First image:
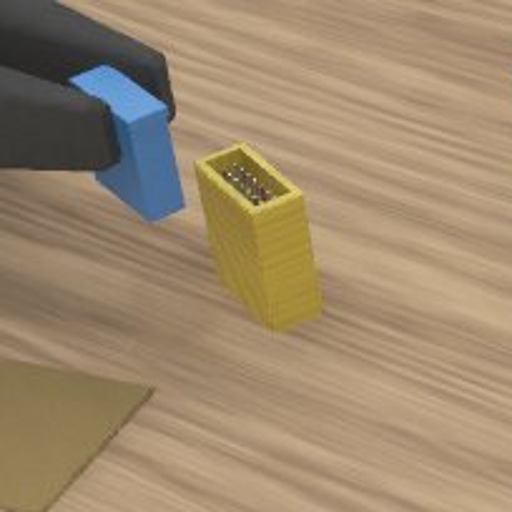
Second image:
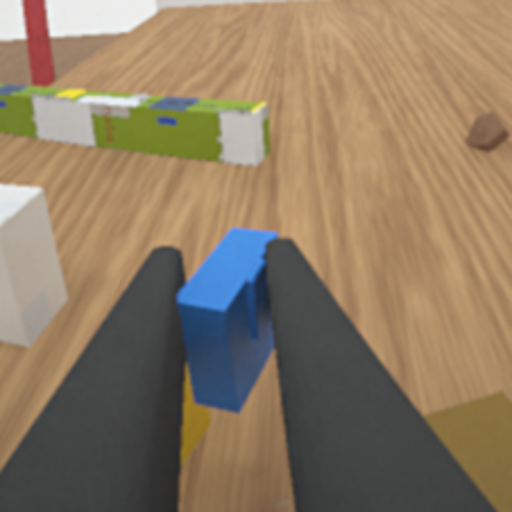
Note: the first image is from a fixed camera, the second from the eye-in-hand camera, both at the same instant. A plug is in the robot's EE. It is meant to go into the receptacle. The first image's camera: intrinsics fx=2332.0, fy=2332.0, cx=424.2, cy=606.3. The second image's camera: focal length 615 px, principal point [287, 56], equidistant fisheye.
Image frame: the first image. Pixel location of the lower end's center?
[140, 194]
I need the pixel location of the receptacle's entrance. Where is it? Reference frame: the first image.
[247, 176]
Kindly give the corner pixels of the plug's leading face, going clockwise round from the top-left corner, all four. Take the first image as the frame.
[95, 181], [130, 166], [186, 208], [150, 224]
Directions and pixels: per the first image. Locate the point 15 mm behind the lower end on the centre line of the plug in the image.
[126, 130]
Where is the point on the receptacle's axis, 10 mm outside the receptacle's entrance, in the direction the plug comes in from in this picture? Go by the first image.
[239, 135]
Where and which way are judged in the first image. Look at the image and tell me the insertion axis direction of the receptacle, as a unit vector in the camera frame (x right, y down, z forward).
[0.12, 0.75, 0.65]
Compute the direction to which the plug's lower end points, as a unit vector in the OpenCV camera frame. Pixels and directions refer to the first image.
[0.12, 0.75, 0.65]
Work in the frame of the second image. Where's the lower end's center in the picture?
[241, 368]
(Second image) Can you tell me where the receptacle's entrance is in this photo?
[138, 359]
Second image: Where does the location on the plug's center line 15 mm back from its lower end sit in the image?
[233, 305]
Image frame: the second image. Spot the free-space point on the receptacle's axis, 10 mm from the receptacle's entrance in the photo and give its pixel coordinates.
[130, 321]
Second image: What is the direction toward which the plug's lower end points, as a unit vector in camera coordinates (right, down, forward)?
[0.05, 0.97, 0.22]
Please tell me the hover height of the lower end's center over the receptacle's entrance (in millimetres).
5.3
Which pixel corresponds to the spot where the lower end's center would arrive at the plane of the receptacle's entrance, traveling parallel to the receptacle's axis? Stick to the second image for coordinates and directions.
[243, 388]
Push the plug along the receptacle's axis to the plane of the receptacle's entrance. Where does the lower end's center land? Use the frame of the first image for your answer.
[145, 216]
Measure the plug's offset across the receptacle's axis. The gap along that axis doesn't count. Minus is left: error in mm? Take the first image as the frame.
-22.7 mm
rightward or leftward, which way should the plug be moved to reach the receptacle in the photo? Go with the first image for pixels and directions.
rightward
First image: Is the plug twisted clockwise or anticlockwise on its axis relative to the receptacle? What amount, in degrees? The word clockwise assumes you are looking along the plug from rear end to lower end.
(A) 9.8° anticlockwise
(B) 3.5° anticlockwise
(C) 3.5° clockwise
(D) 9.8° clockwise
B
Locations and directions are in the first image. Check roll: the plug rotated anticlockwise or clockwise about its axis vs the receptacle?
Anticlockwise
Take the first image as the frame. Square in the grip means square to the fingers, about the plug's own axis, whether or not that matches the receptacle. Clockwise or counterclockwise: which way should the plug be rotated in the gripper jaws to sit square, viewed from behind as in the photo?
Counterclockwise
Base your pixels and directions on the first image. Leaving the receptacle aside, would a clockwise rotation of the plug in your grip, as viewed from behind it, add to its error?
Yes
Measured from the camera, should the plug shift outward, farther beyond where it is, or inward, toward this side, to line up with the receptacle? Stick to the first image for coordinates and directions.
Outward
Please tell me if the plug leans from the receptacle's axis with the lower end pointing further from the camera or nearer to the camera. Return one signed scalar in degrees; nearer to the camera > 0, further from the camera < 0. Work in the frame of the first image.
0.0
